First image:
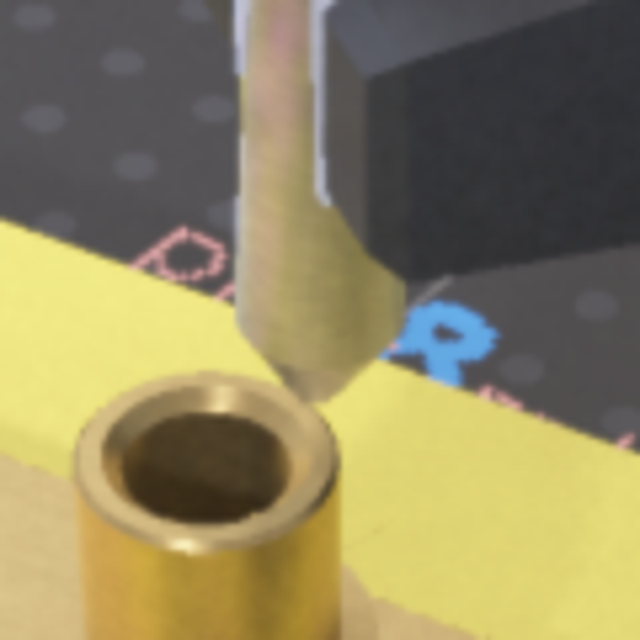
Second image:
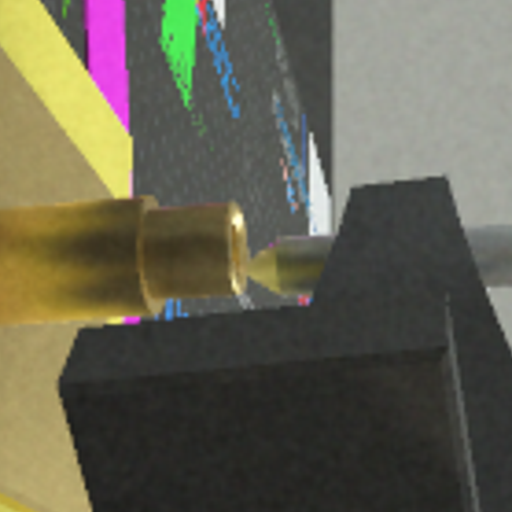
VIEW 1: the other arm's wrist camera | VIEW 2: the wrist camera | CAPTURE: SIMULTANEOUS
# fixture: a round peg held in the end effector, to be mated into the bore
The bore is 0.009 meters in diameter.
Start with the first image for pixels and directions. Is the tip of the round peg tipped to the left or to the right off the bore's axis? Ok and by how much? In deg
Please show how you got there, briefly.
Tip at (313, 391)
10 mm back along its center line: (323, 244)
If it were straight, that would be at (311, 246)
The difference has a component of 11.2 px to the right
At about 19.73 px/mm, that's 11.2 / 19.73 = 0.6 mm
Its tail end leans asin(0.6 / 10) = 3° that way, so its tip points to the left
=> 3 degrees left

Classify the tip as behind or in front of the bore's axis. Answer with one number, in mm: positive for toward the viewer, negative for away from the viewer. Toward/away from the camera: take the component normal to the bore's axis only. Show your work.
The first image: tip at (313, 391), bore at (206, 454)
The second image: tip at (248, 268), bore at (239, 247)
Let g be the gap along the axis, d the offset away from the first image's camera, and s the offset to the right in the first image
s ≈ 5.7 mm
In the first image it looks 3.2 mm out along the axis: 0.73 g + 0.68 d - 0.01 s = 3.2
In the second image it looks 3.2 mm across the axis (down is positive): 0.99 d + 0.16 s = 3.2
Solving: g = 2.3 mm, d = 2.3 mm
=> -2.3

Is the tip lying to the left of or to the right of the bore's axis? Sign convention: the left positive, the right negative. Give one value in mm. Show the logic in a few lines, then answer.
Tip at (313, 391), bore at (206, 454)
Gap along the axis ≈ 2.3 mm
Pushed straight in, it lands at (314, 423)
Its miss has a component of 108.4 px to the right
Scale that way ≈ 19.06 px/mm
Offset = 108.4 / 19.06 = 5.7 mm
=> -5.7
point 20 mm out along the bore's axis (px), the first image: (194, 156)
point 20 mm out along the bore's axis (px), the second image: (369, 237)
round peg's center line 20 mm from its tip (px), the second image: (382, 262)
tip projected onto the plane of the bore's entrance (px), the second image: (233, 269)
